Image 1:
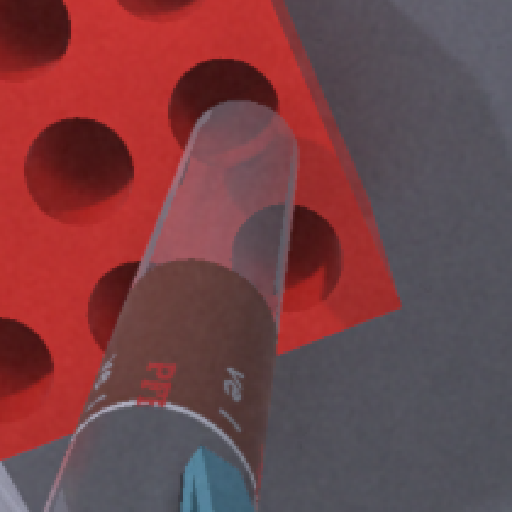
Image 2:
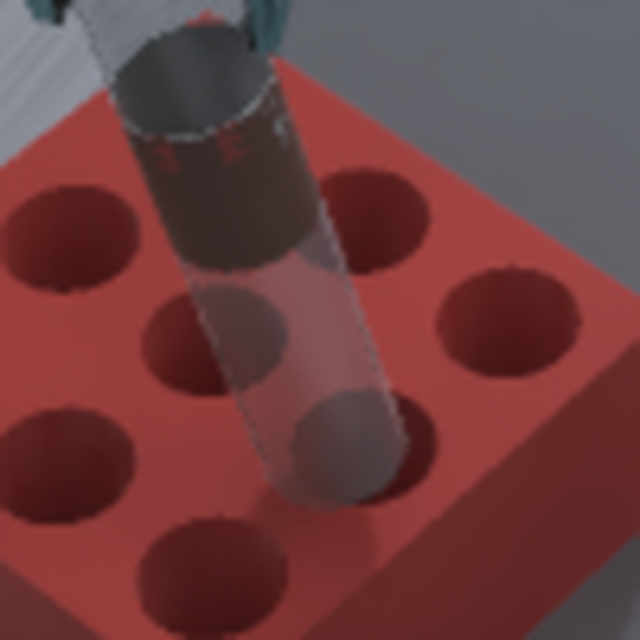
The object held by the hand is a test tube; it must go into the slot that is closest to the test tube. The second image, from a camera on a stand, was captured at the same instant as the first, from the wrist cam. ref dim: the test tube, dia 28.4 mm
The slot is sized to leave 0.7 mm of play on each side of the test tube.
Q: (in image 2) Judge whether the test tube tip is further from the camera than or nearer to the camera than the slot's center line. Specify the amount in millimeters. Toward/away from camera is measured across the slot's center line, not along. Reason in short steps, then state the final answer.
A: Image 2: tip at (336, 457), slot at (364, 446)
Image 1: tip at (243, 151), slot at (224, 113)
Let g be the gap along the axis, d the offset away from image 2's camera, and s the offset to the right in image 2
s ≈ -5.7 mm
In image 2 it looks -1.2 mm out along the axis: 0.63 g + 0.78 d + 0.01 s = -1.2
In image 1 it looks 6.0 mm across the axis (right is positive): -0.99 d + 0.17 s = 6.0
Solving: g = 6.9 mm, d = -7.0 mm
So: Nearer, 7.0 mm

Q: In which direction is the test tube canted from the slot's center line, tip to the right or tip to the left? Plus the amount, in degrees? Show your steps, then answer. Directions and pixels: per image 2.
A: Tip at (336, 457)
50 mm back along its center line: (268, 279)
If it were straight, that would be at (305, 288)
The difference has a component of 35.3 px to the left
At about 5.45 px/mm, that's 35.3 / 5.45 = 6.5 mm
Its back end leans asin(6.5 / 50) = 7° that way, so its tip points to the right
So: Right, 7°

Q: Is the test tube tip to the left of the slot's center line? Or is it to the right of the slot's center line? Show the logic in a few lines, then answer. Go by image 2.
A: Tip at (336, 457), slot at (364, 446)
Gap along the axis ≈ 6.9 mm
Pushed straight in, it lands at (340, 478)
Its miss has a component of 28.9 px to the left
Scale that way ≈ 5.05 px/mm
Offset = 28.9 / 5.05 = 5.7 mm
So: Left

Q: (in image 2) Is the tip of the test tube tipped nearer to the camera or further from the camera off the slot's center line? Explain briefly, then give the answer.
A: Tip at (336, 457)
50 mm back along its center line: (268, 279)
If it were straight, that would be at (305, 288)
The difference has a component of 17.5 px further from the camera
At about 4.11 px/mm, that's 17.5 / 4.11 = 4.3 mm
Its back end leans asin(4.3 / 50) = 5° that way, so its tip points nearer to the camera
So: Nearer
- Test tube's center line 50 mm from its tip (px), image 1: (212, 274)
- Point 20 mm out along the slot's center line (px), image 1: (221, 142)
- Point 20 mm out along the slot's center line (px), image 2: (353, 382)
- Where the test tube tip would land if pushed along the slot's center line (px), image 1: (244, 140)

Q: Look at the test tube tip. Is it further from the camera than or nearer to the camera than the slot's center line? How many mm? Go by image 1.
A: Further, 7.0 mm

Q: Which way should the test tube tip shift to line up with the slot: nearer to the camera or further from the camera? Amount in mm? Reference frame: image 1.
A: Nearer, 7.0 mm

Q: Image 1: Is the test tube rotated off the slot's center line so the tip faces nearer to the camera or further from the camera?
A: Nearer

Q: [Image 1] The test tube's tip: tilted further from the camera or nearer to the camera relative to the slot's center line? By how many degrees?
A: Nearer, 6°
